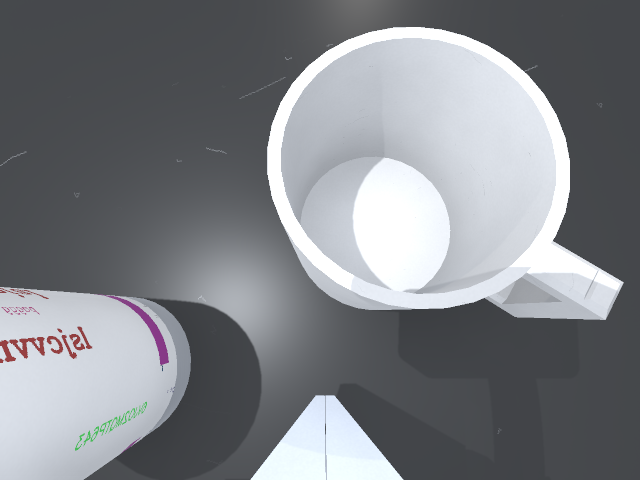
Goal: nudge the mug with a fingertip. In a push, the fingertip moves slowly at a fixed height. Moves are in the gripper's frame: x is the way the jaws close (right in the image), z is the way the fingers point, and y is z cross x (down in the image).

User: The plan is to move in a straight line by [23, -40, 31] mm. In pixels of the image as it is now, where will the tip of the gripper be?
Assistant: [382, 263]

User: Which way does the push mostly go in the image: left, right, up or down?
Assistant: up

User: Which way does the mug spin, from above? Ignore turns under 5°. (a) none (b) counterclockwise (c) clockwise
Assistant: a
